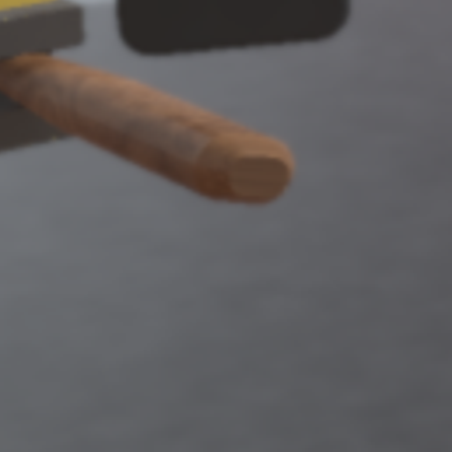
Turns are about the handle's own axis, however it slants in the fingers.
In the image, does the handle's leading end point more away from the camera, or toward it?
Toward

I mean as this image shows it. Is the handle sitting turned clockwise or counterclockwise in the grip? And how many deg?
Clockwise, 18°

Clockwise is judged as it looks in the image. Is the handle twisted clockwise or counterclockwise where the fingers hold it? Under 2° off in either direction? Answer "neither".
Clockwise
